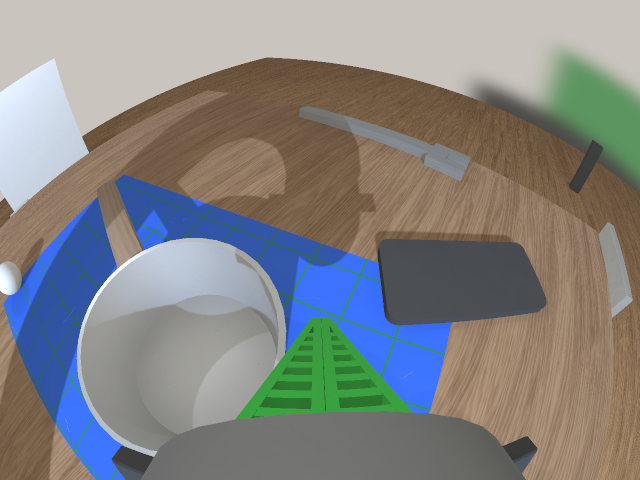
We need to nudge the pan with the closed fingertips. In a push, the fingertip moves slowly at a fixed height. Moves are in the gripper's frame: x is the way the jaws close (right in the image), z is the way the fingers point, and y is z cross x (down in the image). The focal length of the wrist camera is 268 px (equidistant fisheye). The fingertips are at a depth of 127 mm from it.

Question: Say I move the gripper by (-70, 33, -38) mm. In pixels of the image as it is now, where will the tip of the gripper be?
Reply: (172, 409)

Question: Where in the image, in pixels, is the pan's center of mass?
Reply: (180, 339)

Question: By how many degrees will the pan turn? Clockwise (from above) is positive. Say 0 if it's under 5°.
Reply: 43
